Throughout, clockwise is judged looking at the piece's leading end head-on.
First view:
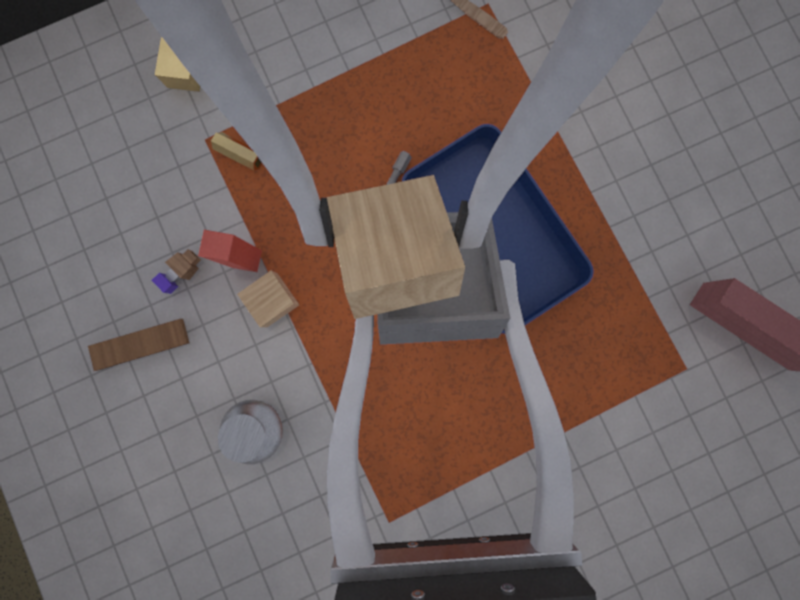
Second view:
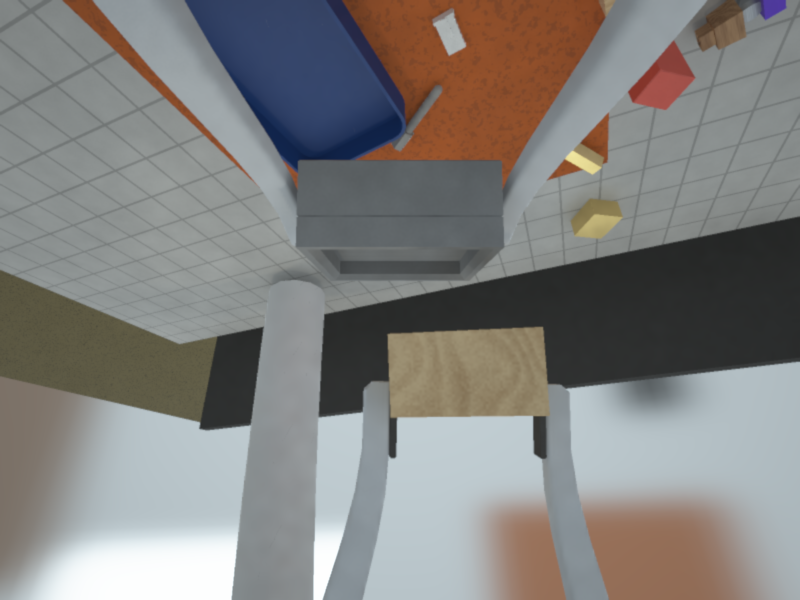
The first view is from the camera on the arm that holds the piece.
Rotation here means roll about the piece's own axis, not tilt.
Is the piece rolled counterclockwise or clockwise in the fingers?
clockwise

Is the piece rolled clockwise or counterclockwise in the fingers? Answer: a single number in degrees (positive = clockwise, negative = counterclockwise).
13

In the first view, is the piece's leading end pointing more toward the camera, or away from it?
away
